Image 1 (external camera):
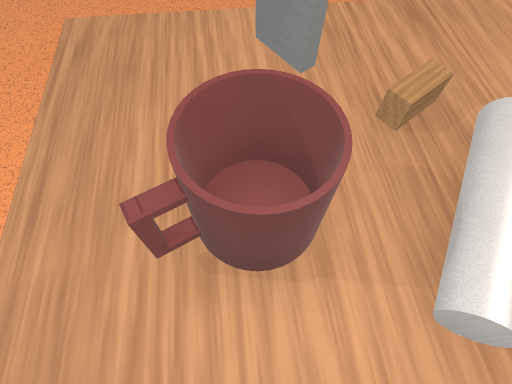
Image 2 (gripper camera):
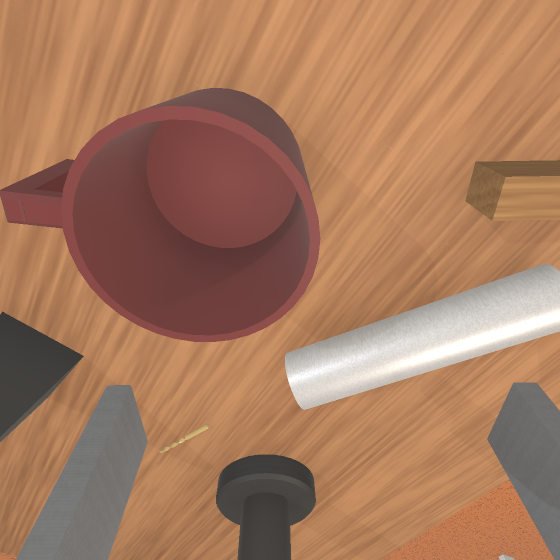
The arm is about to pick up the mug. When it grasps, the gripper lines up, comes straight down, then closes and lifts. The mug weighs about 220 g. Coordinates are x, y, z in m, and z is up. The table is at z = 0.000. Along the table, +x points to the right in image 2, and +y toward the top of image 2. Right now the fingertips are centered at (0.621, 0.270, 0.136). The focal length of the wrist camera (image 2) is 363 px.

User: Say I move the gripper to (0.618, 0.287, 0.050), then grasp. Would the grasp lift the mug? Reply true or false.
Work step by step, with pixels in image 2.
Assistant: Open fingertips: (192, 210) and (394, 210)
Their height above the table: 0.050 m
Way in: clear.
The fingers overlap it by 0.032 m from their tips.
Width at the pads: 0.004 m
Once gripped, the pads press on it about 10° from head-on.
Weight: about 220 g
Center of mass: (201, 197), 0.046 m horizontally from the middle of where it's gripped
The pads can hold that.
Answer: true
